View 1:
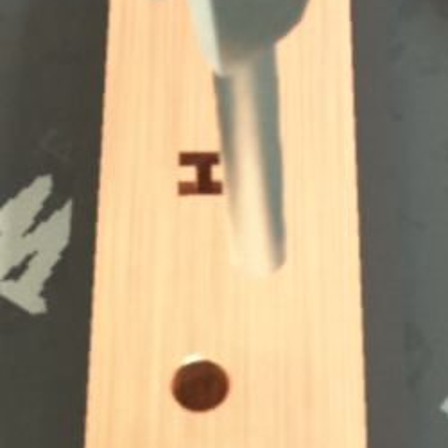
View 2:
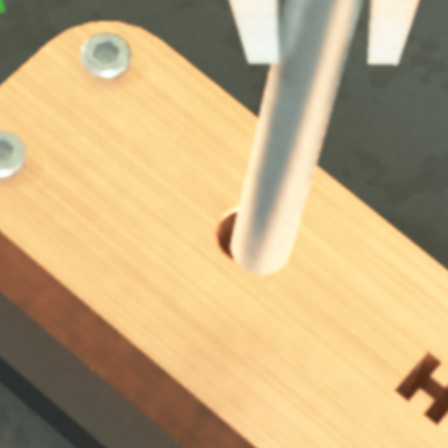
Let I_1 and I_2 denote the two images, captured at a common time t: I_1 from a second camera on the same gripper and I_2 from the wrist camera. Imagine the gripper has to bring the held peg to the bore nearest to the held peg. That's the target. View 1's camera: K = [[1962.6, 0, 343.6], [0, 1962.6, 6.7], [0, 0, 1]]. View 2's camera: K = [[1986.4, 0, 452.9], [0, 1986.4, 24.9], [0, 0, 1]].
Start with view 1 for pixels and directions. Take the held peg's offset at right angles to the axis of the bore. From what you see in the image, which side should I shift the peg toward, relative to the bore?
The left
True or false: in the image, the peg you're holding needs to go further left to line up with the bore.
True
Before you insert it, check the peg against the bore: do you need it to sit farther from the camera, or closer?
Closer
